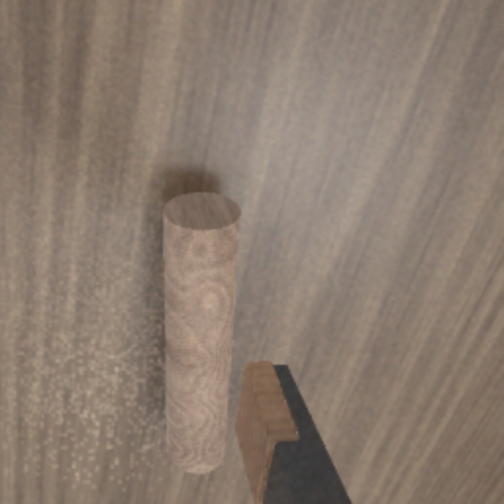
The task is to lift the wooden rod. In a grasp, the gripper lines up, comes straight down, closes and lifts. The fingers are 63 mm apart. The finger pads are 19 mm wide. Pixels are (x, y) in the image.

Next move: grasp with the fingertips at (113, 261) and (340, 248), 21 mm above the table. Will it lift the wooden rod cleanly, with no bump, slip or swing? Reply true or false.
false
